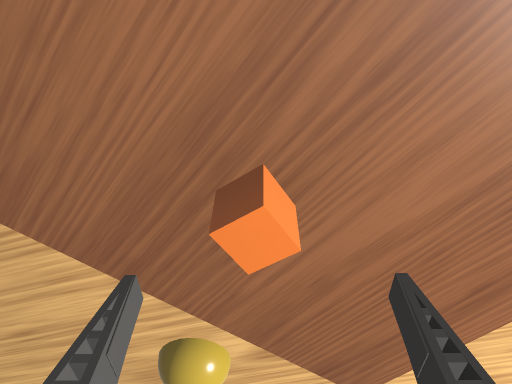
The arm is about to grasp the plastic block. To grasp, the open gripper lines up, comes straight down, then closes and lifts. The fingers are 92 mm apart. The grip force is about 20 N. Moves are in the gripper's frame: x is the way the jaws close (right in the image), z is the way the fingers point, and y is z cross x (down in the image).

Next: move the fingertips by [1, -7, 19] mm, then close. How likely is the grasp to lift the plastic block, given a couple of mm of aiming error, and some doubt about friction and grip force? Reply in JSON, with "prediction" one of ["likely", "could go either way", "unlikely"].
{"prediction": "likely"}
